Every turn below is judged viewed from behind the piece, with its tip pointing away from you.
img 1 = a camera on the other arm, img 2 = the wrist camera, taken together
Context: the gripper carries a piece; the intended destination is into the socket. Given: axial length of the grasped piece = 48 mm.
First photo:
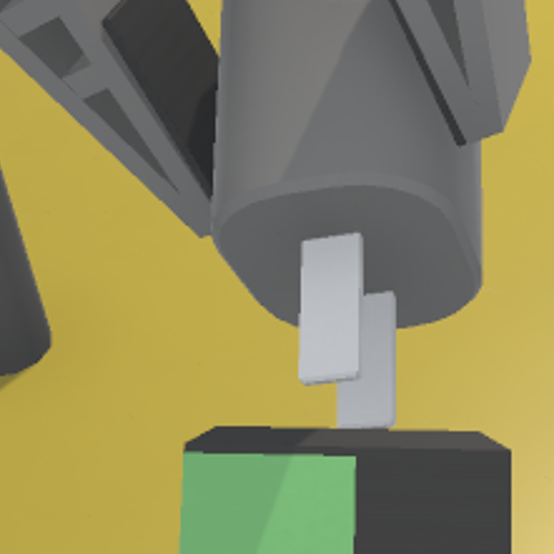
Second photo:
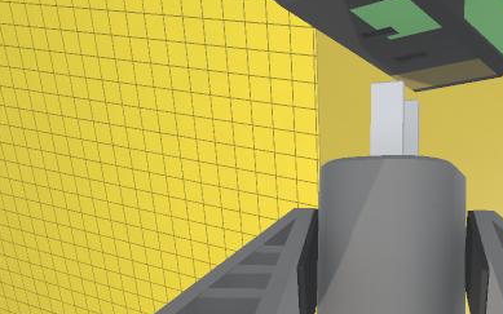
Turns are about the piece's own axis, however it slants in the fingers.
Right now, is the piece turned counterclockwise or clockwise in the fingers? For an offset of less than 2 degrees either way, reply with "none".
counterclockwise
